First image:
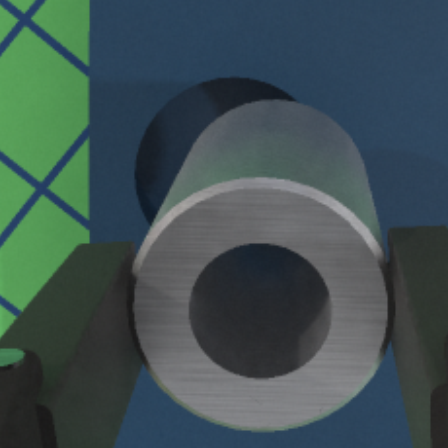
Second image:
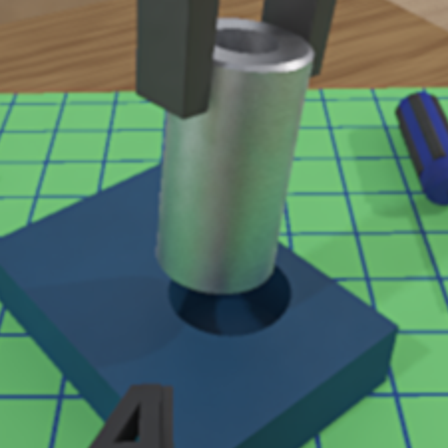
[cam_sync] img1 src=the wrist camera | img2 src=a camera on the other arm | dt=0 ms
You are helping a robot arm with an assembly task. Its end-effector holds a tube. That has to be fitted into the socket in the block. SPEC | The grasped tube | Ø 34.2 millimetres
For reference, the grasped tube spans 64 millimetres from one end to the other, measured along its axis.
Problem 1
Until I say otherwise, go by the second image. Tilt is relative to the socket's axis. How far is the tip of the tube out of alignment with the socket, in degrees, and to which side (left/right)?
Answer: 6 degrees, left
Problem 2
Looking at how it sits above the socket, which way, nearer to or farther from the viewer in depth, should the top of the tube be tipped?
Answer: Toward the viewer
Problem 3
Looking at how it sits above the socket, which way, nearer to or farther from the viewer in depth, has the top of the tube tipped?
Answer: Away from the viewer
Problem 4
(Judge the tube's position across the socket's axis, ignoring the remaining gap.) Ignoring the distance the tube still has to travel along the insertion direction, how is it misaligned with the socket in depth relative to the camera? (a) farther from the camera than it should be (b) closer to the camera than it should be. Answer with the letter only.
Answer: b
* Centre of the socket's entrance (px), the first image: (232, 173)
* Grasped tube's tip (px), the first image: (274, 192)
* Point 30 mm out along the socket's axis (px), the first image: (247, 210)
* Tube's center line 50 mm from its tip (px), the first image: (264, 277)
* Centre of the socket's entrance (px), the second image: (229, 290)
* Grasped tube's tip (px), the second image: (215, 256)
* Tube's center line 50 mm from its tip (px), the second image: (236, 96)
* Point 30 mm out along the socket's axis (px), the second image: (230, 215)
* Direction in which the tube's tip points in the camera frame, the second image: [-0.09, 0.82, 0.57]
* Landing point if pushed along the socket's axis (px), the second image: (215, 300)
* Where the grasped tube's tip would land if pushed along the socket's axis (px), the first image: (262, 172)
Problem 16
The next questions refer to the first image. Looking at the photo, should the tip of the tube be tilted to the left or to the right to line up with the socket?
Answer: To the left.
